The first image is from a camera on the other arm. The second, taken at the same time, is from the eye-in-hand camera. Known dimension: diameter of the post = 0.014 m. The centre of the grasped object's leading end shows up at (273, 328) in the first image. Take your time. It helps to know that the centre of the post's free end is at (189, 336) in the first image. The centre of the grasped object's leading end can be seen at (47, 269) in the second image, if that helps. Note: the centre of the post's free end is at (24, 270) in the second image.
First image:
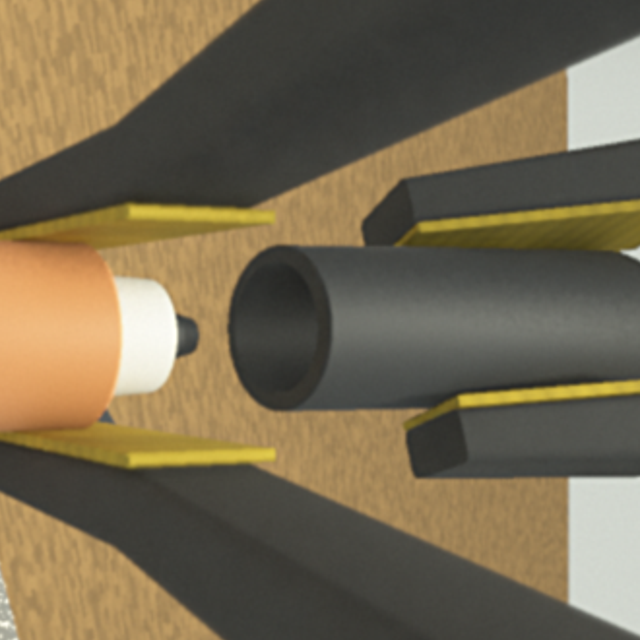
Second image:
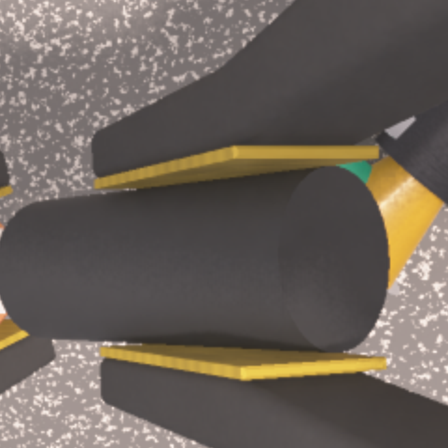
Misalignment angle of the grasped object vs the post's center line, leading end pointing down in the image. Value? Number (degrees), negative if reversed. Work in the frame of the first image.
0
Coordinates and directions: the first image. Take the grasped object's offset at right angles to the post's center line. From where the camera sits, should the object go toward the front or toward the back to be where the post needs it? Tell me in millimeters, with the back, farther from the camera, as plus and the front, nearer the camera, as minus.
+3.0 mm
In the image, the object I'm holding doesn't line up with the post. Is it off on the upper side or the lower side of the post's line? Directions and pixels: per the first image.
upper
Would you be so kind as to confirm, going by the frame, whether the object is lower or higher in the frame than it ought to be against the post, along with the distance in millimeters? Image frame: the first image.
Higher, 0.9 mm
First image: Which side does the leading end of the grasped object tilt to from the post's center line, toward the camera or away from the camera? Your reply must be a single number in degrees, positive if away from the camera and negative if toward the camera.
0
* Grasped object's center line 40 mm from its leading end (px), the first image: (573, 328)
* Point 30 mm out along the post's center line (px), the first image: (419, 336)
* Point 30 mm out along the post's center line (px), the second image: (185, 264)
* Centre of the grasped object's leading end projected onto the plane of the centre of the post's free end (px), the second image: (7, 270)
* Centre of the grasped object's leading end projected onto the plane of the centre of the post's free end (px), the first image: (204, 328)
